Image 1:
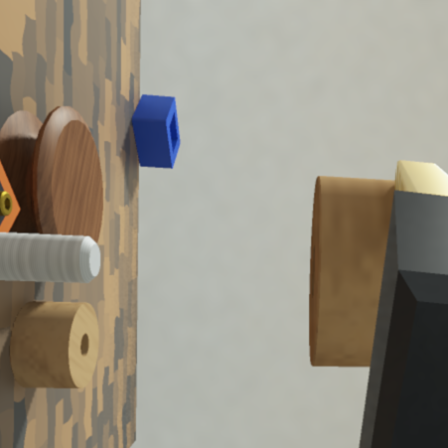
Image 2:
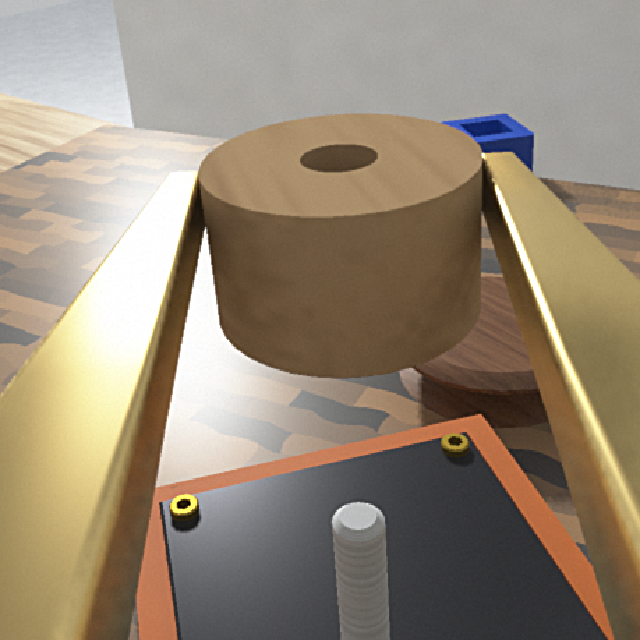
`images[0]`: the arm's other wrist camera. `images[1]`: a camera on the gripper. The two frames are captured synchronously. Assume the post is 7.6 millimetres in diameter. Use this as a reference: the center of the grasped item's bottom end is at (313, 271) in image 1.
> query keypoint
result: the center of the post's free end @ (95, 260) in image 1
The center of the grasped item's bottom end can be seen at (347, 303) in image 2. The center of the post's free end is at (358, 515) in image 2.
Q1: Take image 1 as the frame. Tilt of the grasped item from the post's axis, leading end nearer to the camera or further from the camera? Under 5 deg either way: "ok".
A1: ok
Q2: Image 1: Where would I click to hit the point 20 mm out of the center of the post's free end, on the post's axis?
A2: (220, 264)
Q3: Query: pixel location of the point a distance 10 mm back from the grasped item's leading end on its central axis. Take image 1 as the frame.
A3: (370, 273)
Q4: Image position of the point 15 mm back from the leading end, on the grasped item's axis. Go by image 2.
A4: (341, 193)
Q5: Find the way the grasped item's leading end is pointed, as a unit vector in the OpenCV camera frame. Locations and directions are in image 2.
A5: [0.08, 0.90, 0.42]
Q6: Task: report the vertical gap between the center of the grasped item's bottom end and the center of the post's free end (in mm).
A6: 35.6 mm
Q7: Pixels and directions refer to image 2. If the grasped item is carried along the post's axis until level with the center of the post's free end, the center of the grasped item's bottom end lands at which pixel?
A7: (360, 518)
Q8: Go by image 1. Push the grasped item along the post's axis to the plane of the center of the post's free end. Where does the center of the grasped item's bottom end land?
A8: (94, 263)
